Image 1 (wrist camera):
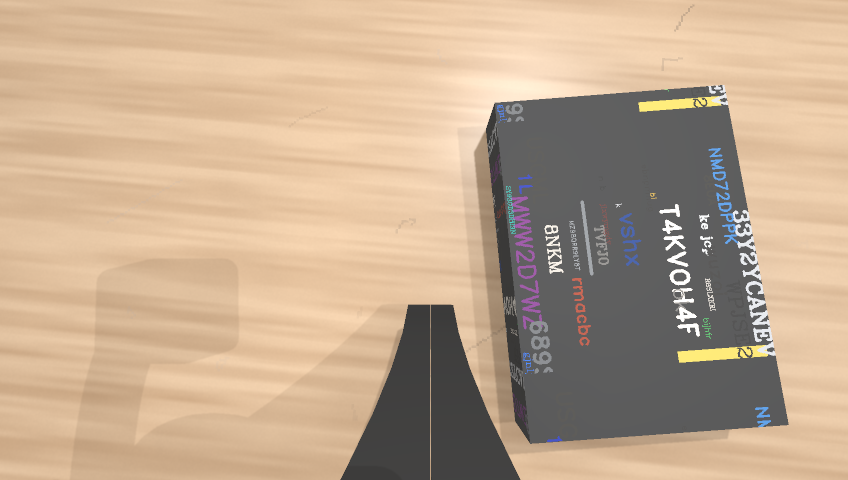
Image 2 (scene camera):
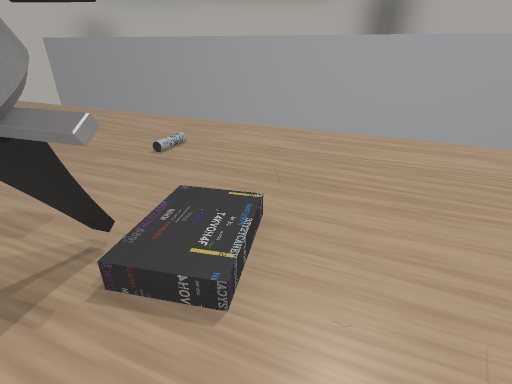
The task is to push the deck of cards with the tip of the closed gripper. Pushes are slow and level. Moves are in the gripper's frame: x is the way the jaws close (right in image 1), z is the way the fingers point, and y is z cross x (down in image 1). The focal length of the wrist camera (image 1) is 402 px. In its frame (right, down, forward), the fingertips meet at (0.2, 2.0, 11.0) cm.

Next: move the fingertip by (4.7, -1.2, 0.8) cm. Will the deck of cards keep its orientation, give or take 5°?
Yes
